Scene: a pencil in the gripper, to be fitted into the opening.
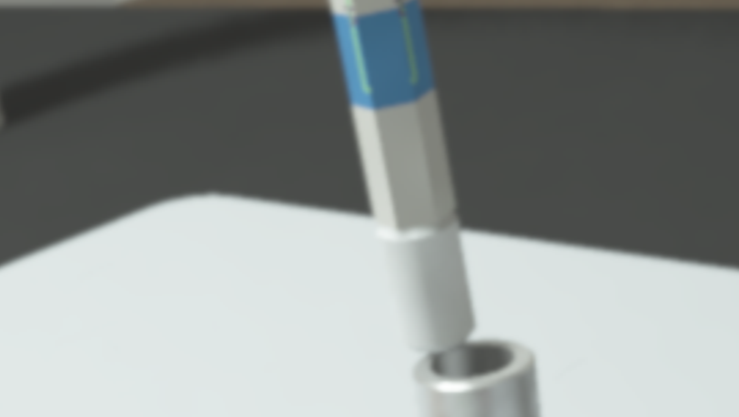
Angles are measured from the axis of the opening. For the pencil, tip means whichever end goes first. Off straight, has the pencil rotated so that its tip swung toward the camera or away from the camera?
Away from the camera

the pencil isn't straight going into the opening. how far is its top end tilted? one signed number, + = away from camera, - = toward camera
-2°

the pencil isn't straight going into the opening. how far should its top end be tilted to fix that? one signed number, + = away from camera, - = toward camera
+2°

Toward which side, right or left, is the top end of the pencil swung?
left

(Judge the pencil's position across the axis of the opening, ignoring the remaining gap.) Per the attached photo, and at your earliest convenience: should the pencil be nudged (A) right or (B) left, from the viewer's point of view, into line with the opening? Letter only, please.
A

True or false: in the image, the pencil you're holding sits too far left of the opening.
True

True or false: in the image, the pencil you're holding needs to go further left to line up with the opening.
False

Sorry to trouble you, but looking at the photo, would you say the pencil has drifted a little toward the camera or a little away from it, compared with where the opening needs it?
away

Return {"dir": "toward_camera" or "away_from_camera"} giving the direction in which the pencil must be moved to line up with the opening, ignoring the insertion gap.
{"dir": "toward_camera"}
